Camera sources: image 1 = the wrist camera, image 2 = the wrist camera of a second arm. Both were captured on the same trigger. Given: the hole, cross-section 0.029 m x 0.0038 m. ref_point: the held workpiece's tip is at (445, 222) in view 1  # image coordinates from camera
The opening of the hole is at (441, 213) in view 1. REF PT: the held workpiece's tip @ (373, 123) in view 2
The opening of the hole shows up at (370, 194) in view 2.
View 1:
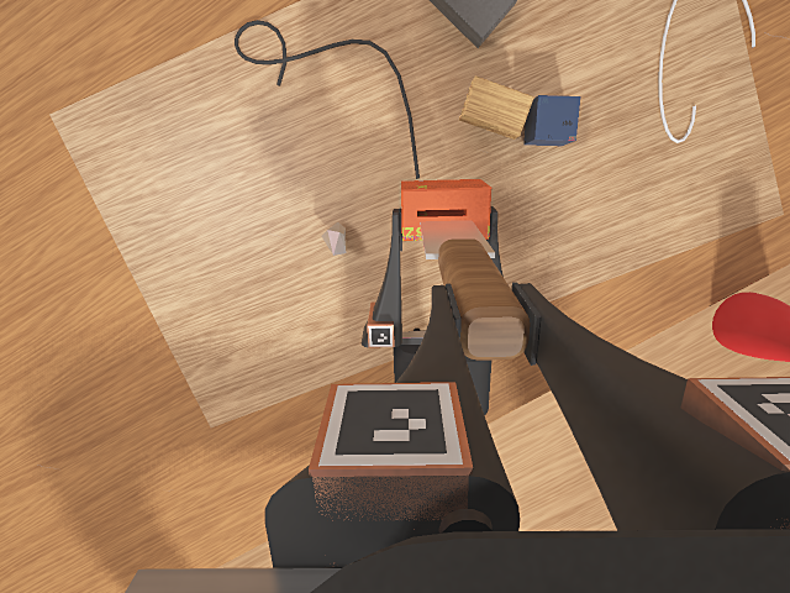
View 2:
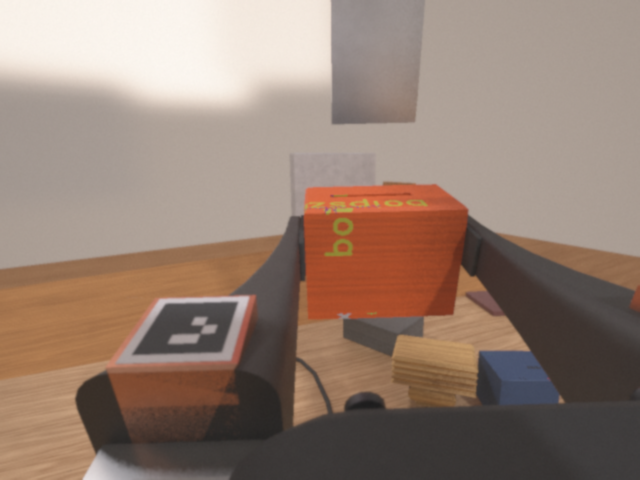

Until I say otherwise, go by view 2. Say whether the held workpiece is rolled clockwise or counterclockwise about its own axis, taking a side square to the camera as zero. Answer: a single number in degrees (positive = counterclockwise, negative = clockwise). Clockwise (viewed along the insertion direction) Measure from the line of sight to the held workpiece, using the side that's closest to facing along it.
9

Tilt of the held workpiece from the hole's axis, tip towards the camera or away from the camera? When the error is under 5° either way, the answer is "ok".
ok

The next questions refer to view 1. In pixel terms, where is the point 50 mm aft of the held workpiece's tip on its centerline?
(456, 246)

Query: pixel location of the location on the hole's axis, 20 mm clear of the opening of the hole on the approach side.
(444, 220)

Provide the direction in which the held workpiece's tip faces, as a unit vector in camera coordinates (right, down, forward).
[0.01, -0.37, 0.93]

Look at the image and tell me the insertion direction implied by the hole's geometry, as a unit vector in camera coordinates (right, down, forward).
[0.01, -0.37, 0.93]

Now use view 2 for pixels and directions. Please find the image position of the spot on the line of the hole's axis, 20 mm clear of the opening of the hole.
(372, 136)

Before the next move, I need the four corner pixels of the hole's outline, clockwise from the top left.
(329, 194), (410, 192), (412, 195), (330, 197)

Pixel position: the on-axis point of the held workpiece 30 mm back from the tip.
(376, 17)

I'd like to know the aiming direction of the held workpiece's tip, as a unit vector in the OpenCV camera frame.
[0.02, 0.92, 0.38]

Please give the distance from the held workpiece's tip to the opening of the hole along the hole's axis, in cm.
2.42 cm

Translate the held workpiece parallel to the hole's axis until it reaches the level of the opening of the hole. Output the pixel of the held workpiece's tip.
(370, 194)

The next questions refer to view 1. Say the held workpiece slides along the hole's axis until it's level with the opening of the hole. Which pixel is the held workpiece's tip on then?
(441, 213)
